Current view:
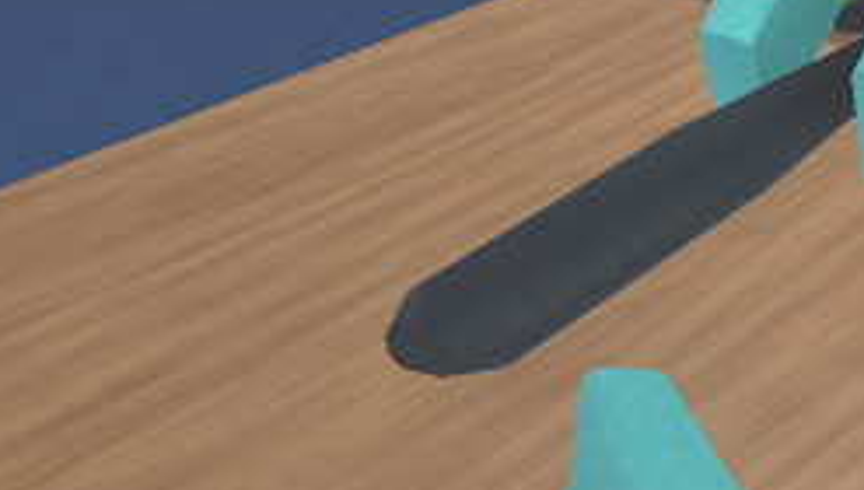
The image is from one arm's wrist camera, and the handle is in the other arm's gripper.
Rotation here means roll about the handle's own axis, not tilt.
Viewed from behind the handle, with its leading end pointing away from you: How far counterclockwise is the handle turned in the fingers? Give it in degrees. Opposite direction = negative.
-15.9
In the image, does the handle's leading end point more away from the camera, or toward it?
Toward
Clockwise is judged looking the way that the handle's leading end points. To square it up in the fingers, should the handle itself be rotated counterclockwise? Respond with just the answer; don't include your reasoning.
Yes
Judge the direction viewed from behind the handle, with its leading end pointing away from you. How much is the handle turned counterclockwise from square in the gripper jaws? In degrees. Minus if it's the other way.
-15.9
